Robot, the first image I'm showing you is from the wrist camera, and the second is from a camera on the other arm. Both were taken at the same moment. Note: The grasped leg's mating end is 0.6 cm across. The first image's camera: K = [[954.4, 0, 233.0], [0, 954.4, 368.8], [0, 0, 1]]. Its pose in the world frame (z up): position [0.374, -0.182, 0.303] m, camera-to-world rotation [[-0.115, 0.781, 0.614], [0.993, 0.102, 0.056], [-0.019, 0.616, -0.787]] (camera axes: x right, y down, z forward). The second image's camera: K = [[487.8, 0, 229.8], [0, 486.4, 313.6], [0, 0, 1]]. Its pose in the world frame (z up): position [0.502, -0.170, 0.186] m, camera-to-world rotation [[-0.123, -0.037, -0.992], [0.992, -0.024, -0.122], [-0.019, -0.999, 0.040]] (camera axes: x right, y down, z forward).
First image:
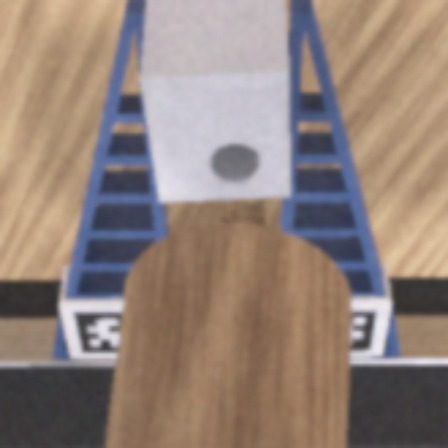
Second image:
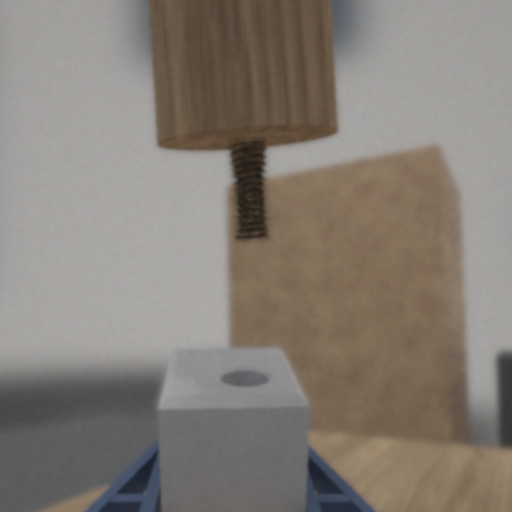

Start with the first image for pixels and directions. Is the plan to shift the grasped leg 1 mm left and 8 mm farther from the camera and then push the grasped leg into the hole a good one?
No. Tilt the grasped leg's rear end 4° right, pivoting on its leading end. Then make that move, and guide it straight in.
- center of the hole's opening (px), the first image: (235, 165)
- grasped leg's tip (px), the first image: (245, 216)
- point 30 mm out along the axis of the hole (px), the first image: (236, 334)
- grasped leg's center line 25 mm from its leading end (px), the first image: (231, 382)
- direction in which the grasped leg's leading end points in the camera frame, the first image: [0.07, -0.80, 0.60]
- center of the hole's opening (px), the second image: (245, 376)
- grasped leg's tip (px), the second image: (252, 240)
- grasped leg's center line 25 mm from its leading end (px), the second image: (242, 58)
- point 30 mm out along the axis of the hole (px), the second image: (247, 153)
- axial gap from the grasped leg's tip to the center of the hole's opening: 18 mm
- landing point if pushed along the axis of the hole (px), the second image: (251, 357)
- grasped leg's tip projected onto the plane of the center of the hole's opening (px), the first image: (243, 117)

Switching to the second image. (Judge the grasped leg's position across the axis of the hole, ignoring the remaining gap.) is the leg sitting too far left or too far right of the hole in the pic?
too far right

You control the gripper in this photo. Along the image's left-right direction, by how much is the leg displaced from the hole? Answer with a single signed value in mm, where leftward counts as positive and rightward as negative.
-1 mm
